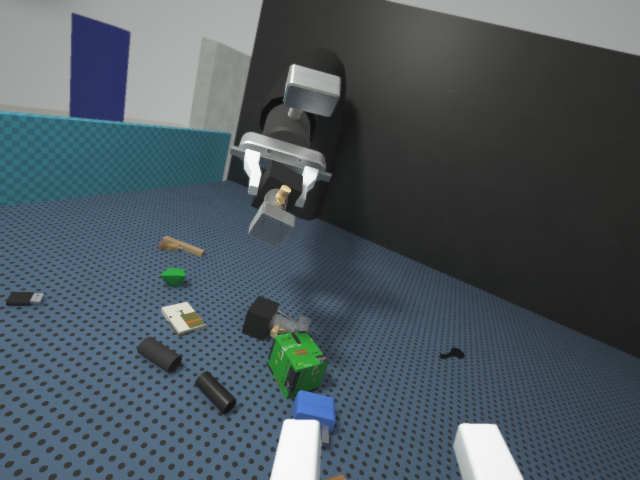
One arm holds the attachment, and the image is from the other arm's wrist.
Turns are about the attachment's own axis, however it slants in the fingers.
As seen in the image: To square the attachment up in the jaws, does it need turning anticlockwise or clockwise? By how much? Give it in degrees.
14 degrees anticlockwise

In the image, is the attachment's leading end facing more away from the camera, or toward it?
Toward
